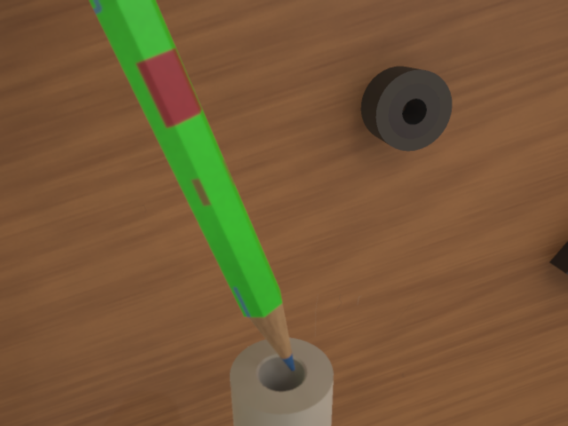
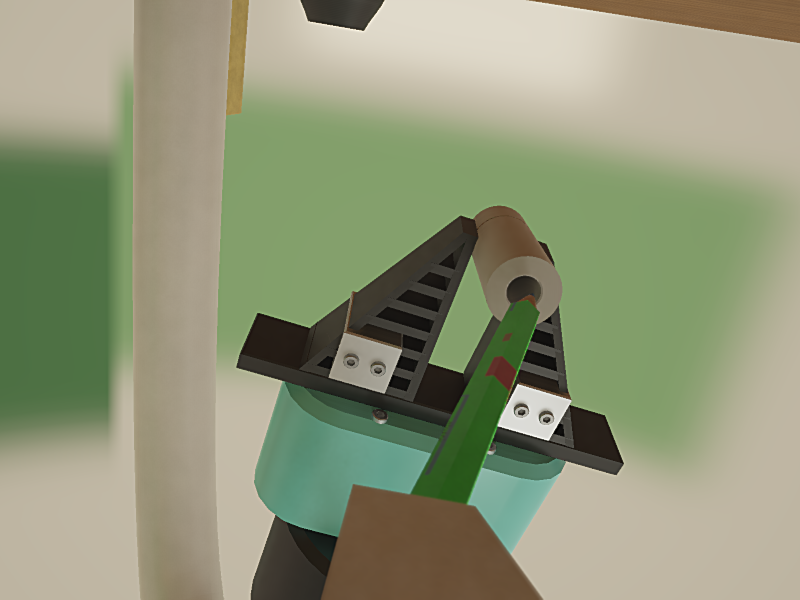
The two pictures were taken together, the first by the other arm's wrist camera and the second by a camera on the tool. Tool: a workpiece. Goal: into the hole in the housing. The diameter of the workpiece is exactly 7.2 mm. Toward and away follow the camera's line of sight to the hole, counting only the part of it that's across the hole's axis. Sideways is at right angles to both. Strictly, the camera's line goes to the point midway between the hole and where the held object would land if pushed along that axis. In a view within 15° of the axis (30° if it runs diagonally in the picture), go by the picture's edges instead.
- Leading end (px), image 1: (292, 369)
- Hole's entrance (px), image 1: (281, 371)
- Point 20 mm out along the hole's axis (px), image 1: (279, 270)
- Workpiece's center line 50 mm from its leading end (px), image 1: (161, 83)
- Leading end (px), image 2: (532, 294)
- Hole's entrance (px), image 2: (524, 292)
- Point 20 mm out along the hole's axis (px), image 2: (541, 329)
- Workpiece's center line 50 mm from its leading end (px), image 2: (491, 386)
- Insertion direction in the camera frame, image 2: [0.00, -0.38, 0.92]
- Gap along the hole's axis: 0 mm
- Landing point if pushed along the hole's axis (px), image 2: (532, 294)
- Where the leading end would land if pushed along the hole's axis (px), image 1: (292, 370)
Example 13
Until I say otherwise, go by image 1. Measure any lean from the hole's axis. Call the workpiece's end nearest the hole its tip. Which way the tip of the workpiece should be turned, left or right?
It should be turned to the left.
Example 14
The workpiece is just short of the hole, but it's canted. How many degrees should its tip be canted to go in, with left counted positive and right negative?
+19°
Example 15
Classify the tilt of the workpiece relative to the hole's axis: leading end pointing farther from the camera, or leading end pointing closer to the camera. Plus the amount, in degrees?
Farther, 2°
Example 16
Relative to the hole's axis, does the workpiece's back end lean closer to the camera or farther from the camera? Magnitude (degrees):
Closer, 2°
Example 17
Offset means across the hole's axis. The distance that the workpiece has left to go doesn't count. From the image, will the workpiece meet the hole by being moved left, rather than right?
Yes
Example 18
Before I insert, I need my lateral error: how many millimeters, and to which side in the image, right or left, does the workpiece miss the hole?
2 mm, right
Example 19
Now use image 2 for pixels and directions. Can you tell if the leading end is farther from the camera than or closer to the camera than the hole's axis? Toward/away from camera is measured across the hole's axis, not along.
Farther
